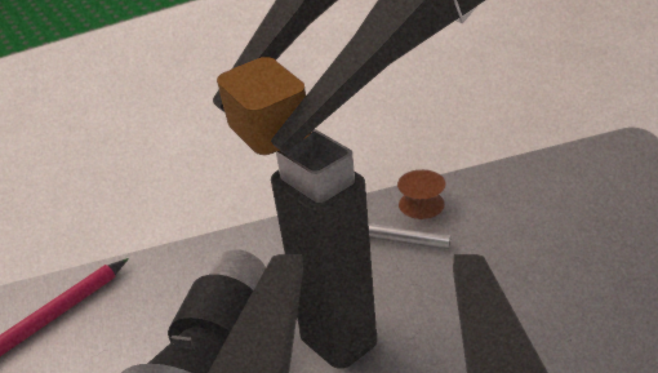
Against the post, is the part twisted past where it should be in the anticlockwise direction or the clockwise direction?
clockwise

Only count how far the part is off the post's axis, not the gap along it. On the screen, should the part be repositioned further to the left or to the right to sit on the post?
It should be repositioned further to the right.

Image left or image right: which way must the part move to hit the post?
Image right

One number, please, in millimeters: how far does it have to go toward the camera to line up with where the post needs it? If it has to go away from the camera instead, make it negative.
+12.8 mm

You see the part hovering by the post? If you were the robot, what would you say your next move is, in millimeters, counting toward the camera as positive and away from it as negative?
+12.8 mm

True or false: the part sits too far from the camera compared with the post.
True

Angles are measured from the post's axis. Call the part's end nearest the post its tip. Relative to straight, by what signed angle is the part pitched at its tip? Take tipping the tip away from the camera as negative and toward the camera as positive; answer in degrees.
-3°

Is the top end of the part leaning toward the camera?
Yes

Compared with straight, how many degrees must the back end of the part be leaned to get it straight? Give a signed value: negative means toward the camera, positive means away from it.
+3°

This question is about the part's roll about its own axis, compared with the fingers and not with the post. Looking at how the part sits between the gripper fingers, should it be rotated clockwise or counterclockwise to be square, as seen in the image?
Counterclockwise
